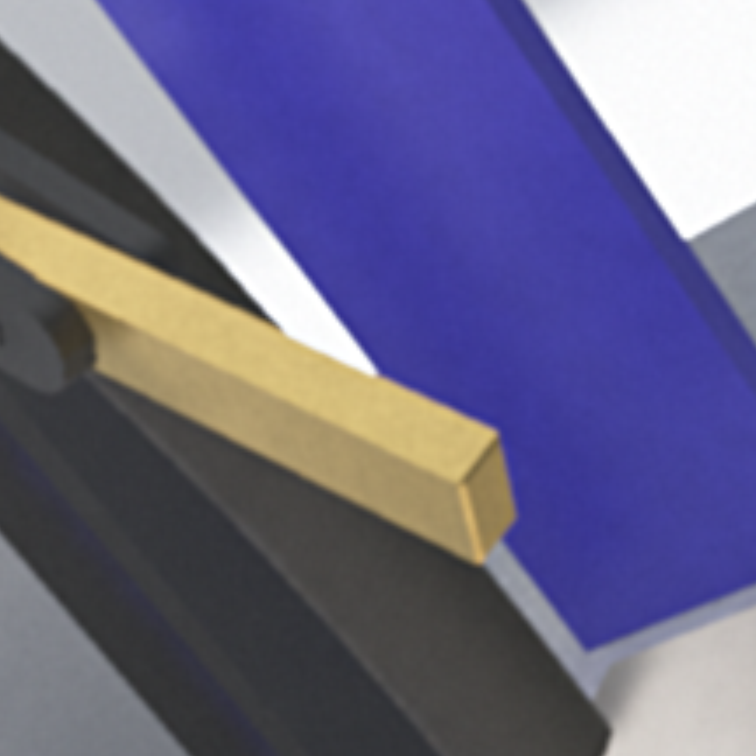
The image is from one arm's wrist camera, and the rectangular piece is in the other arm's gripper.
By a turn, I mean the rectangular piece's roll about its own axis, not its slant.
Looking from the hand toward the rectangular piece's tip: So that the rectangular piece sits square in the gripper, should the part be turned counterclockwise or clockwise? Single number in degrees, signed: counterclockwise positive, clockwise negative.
14
